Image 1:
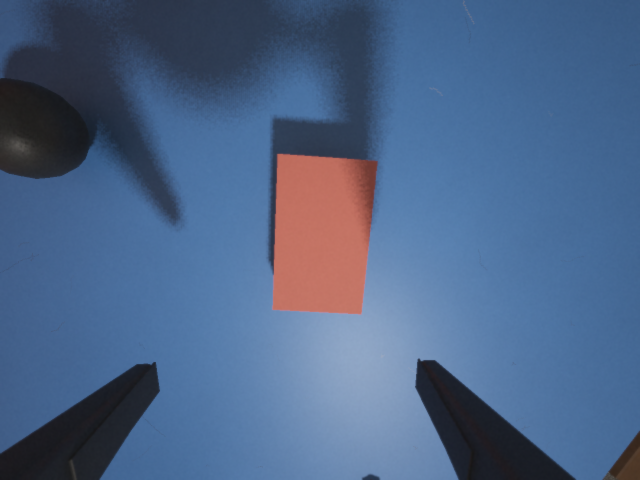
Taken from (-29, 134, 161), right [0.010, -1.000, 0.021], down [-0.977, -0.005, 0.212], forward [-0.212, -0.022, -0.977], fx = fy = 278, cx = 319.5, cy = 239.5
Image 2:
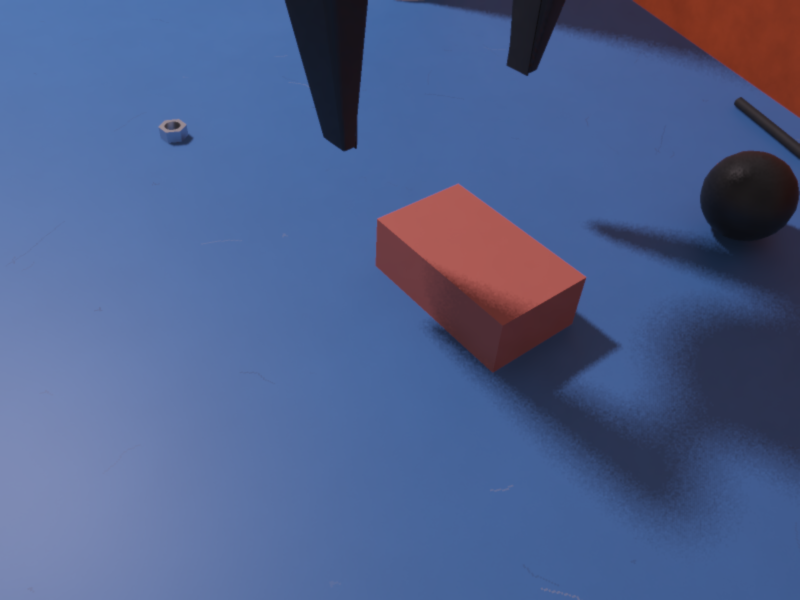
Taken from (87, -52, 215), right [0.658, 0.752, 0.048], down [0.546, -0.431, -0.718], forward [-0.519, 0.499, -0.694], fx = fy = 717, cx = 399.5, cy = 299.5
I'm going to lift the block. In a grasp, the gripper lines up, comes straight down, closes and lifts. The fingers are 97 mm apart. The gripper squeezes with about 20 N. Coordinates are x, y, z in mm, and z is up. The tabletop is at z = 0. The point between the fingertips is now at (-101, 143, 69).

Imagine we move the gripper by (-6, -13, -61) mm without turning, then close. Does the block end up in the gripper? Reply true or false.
false

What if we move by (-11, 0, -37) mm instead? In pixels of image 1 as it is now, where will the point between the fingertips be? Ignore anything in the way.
(295, 344)

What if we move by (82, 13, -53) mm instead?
(269, 159)

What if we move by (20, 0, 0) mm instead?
(287, 326)

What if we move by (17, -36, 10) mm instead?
(394, 349)

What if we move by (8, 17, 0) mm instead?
(243, 356)

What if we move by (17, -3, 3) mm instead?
(295, 338)

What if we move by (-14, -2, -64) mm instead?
(300, 323)

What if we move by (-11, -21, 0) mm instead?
(342, 399)
